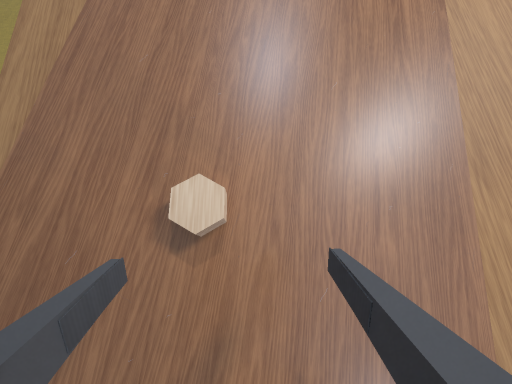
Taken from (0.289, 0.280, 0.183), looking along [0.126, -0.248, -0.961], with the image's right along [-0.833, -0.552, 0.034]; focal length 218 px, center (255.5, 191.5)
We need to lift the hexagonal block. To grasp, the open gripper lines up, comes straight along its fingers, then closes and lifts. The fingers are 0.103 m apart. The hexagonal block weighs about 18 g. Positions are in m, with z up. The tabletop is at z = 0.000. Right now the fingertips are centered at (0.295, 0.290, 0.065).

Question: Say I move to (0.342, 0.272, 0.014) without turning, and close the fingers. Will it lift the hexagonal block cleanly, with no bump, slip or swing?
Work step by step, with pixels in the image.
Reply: Open fingertips: (131, 209) and (264, 204)
Their height above the table: 0.014 m
Way in: clear.
The fingers overlap it by 0.012 m from their tips.
Width at the pads: 0.040 m
Once gripped, the pads press on it head-on.
Weight: about 18 g
Center of mass: (200, 205)
The pads can hold that.
Answer: Yes.
